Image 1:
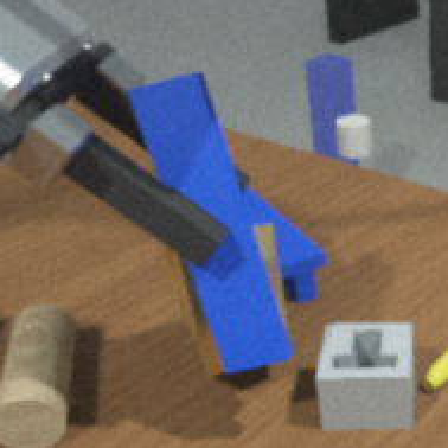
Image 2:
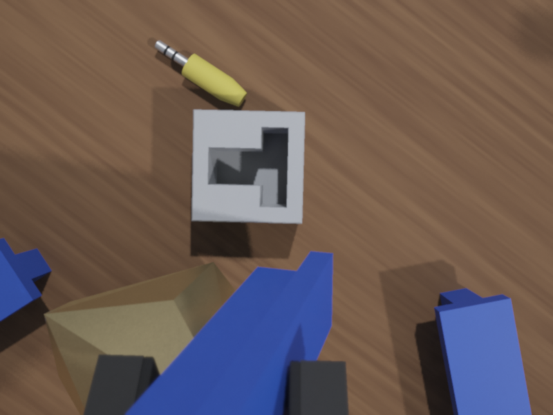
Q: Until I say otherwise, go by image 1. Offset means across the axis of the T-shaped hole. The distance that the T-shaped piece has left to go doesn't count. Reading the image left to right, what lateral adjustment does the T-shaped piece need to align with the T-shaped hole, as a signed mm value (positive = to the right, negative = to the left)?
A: +39 mm

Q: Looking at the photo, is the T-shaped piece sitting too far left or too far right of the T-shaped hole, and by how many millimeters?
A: Too far left, 39 mm

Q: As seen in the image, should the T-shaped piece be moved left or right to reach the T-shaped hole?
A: Right

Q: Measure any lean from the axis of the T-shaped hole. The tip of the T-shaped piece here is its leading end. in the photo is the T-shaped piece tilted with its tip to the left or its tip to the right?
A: right

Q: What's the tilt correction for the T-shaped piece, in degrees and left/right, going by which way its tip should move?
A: 9.6° left

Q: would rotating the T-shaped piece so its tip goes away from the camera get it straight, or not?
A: yes

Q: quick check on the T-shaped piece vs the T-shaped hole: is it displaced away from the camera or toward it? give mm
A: toward the camera, 9 mm

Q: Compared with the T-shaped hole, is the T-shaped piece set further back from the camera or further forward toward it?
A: Further forward

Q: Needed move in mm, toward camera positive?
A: -9 mm
